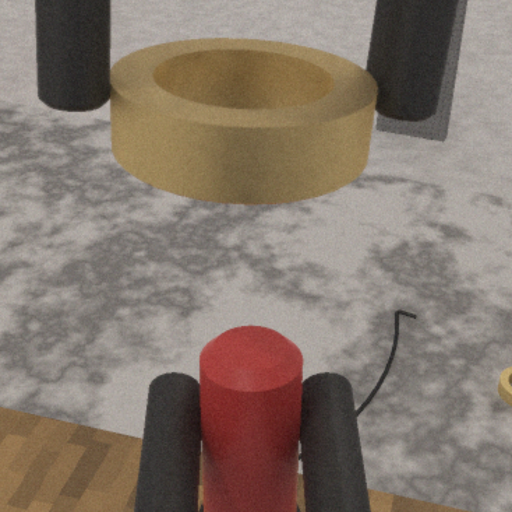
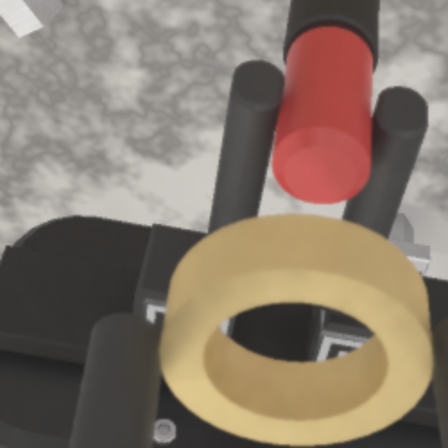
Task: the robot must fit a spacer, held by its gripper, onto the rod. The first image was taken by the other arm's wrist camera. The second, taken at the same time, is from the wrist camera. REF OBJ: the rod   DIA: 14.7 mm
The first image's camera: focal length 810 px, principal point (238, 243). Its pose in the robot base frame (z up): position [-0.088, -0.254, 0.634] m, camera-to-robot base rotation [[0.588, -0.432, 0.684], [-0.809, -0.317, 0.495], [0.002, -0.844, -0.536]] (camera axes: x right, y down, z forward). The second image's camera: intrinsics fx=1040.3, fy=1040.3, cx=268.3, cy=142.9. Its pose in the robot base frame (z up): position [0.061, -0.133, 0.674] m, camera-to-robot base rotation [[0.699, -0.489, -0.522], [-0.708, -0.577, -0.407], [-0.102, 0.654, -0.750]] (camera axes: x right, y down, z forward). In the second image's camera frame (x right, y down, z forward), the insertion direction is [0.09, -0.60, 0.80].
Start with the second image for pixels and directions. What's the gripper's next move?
Tilt the spacer's tail end 2° left and 2° closer to the camera, pivoting on its leading end. Then push it straight on.
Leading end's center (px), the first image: (240, 146)
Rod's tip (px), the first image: (251, 347)
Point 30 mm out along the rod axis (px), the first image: (253, 145)
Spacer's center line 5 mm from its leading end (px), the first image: (242, 108)
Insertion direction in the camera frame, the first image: [0.00, 0.88, 0.47]
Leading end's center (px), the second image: (297, 306)
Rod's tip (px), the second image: (320, 175)
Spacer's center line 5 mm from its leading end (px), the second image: (296, 337)
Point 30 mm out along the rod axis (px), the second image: (306, 325)
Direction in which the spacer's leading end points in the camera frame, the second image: [0.05, -0.63, 0.77]
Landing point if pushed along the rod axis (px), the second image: (311, 162)
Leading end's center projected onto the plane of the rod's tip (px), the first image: (239, 338)
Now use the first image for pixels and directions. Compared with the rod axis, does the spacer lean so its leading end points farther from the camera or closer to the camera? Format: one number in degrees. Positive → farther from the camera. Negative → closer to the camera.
2
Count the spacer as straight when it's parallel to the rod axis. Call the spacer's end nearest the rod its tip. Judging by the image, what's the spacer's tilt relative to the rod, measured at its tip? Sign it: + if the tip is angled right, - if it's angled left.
-3°
